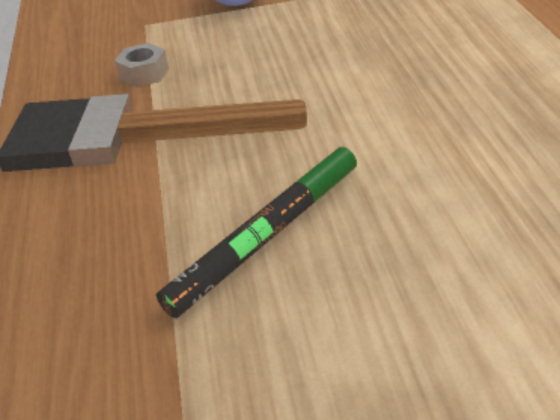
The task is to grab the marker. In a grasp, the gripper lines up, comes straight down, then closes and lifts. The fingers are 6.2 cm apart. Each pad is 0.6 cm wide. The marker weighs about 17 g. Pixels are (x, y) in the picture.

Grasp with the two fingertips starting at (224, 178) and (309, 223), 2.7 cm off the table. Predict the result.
The fingers miss it, and close on air.
